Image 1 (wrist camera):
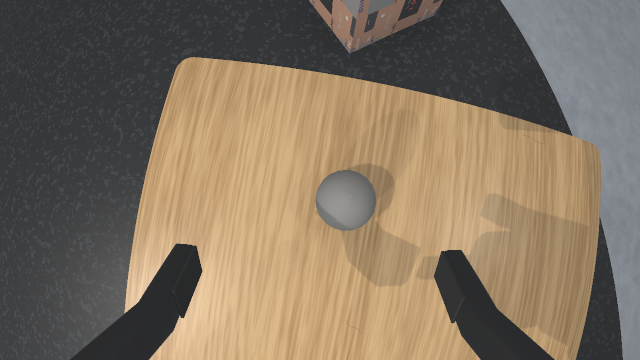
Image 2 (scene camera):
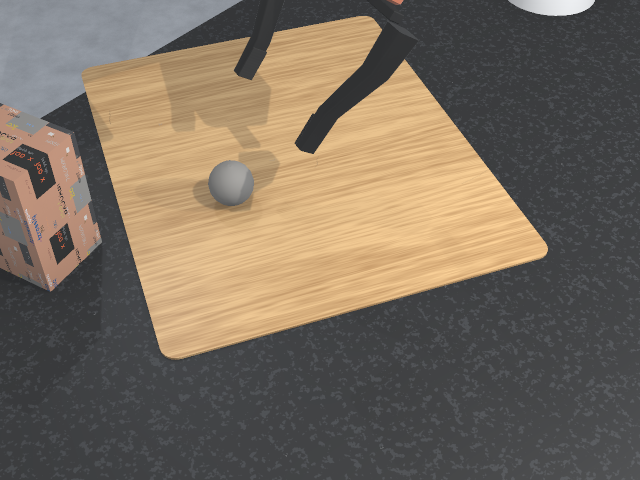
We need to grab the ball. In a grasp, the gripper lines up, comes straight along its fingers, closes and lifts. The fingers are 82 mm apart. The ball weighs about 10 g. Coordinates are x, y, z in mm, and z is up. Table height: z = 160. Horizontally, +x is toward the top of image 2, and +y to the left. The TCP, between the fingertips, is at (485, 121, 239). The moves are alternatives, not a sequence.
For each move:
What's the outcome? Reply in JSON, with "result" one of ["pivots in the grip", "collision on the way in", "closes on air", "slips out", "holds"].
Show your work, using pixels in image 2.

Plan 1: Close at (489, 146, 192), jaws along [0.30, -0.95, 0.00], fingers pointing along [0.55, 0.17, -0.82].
Open fingertips: (179, 173) and (295, 150)
Their height above the table: 32 mm
Way in: clear.
The fingers overlap it by 3 mm from their tips.
They meet a corner or a slope.
That's too steep for friction to hold.
Answer: {"result": "slips out"}

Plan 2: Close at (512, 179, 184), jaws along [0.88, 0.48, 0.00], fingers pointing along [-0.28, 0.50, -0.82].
Open fingertips: (174, 119) and (218, 183)
Their height above the table: 24 mm
Way in: a finger hits the ball at (233, 170).
Answer: {"result": "collision on the way in"}

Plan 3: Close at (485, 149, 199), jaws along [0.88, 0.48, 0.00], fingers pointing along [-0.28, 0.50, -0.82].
Open fingertips: (209, 125) and (259, 193)
Their height above the table: 39 mm
Way in: clear.
Between the pads: nothing. They close 5 mm short of it.
Answer: {"result": "closes on air"}

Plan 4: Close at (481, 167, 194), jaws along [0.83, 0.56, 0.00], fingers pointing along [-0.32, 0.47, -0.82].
Open fingertips: (178, 135) and (237, 200)
Their height above the table: 34 mm
Way in: clear.
Between the pads: nothing. They close 2 mm to the side of it.
Answer: {"result": "closes on air"}
